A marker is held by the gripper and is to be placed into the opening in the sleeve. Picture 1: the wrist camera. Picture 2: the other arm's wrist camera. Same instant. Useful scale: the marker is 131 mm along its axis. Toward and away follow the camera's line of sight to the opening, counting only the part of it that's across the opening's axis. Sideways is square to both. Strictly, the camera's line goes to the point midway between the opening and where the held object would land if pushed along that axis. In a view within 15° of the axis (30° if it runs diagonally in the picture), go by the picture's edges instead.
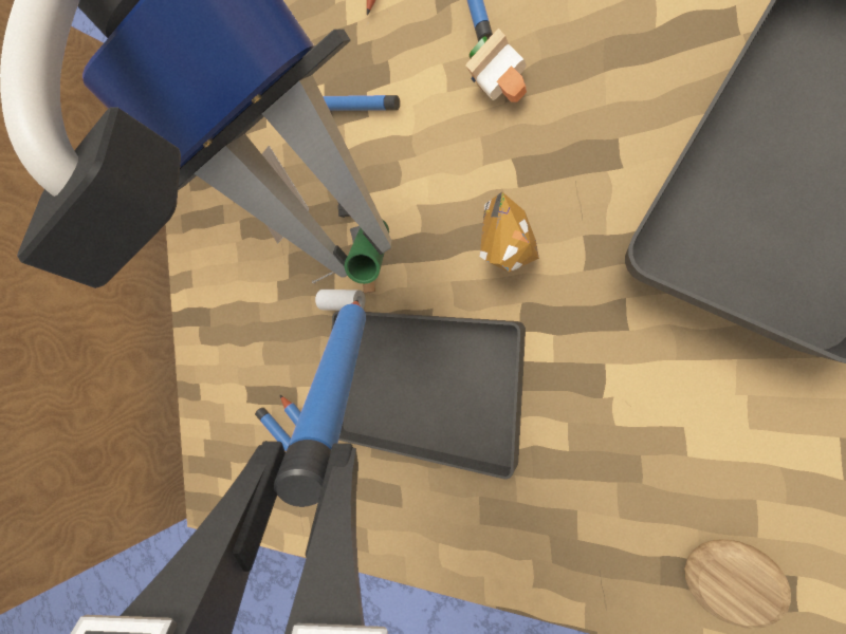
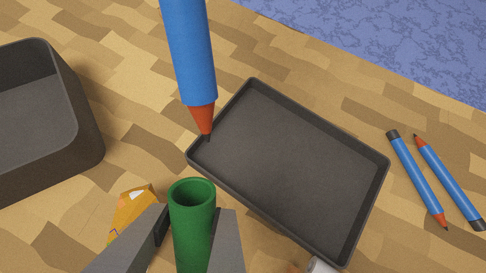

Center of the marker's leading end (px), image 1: [356, 301]
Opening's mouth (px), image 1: [362, 268]
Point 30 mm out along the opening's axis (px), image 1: [353, 293]
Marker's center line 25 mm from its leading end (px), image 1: [351, 320]
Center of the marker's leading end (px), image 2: [208, 141]
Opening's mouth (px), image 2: [192, 191]
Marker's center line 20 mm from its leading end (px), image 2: [200, 99]
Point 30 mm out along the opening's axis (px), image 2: [188, 131]
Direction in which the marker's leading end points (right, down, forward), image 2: [0.08, 0.85, 0.53]
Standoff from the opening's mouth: 21.5 mm
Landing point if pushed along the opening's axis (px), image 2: [208, 181]
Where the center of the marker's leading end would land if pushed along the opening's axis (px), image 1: [362, 283]

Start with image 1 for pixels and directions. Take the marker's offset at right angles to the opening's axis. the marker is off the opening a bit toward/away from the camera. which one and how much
away, 9.6 mm

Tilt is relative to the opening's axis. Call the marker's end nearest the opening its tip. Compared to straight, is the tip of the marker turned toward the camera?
No

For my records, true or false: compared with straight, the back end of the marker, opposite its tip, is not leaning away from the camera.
True

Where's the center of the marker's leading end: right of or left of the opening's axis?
Right

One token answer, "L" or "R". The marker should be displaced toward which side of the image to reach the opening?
L
